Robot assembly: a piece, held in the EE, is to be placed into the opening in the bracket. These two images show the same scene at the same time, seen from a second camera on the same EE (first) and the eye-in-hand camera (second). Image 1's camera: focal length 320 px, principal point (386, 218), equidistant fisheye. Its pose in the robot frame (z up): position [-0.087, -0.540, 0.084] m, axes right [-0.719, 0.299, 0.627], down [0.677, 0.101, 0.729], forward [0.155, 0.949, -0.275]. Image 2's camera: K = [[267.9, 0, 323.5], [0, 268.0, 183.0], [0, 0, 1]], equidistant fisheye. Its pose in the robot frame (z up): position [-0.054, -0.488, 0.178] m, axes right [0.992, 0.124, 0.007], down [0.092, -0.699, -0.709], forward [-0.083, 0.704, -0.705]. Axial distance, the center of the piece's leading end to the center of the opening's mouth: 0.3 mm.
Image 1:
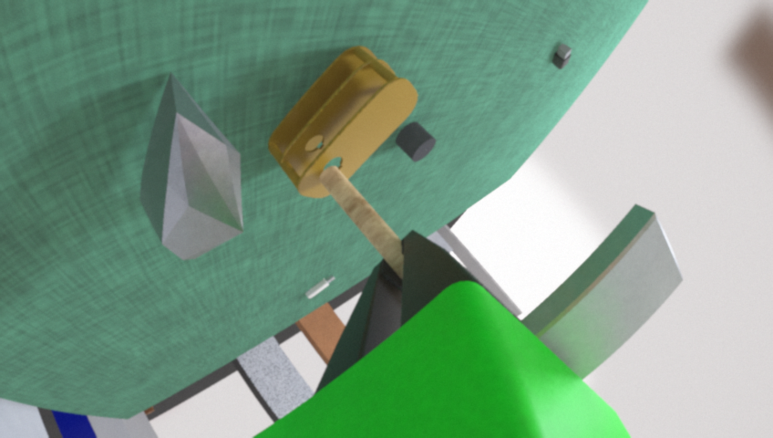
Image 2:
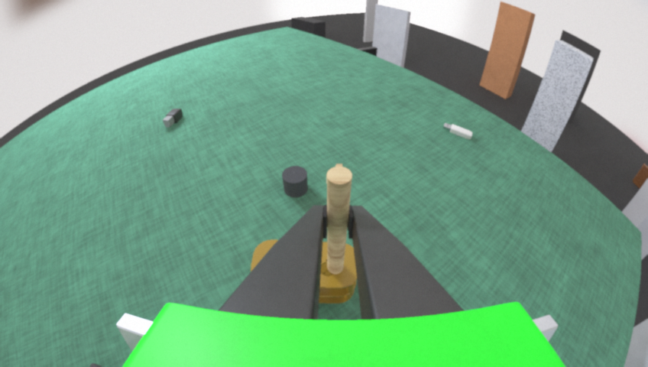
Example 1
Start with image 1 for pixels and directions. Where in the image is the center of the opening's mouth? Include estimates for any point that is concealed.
(333, 165)
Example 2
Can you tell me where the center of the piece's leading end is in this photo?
(328, 174)
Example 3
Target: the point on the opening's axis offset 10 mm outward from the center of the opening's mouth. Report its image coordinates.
(344, 179)
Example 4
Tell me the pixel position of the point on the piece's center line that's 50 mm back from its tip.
(390, 246)
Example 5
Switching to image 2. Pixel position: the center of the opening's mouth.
(327, 268)
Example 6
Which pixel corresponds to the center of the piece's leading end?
(335, 267)
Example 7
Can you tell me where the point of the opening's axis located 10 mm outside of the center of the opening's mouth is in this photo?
(328, 262)
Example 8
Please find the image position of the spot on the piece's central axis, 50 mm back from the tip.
(337, 228)
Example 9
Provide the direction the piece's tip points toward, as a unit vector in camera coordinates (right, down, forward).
[0.01, 0.69, 0.72]
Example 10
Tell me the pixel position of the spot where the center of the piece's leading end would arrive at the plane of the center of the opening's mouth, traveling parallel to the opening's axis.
(335, 267)
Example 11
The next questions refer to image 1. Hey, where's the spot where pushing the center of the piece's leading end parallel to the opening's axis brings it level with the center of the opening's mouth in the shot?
(328, 173)
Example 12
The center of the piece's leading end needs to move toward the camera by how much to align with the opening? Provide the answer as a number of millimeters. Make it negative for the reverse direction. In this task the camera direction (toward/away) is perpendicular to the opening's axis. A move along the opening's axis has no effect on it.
3
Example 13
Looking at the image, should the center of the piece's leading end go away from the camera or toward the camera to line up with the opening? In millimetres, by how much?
toward, 3 mm
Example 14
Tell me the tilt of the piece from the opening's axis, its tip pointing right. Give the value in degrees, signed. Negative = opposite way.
-1
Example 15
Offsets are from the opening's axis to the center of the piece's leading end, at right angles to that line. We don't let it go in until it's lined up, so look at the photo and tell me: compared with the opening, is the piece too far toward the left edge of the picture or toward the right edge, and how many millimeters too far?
Toward the left edge, 5 mm
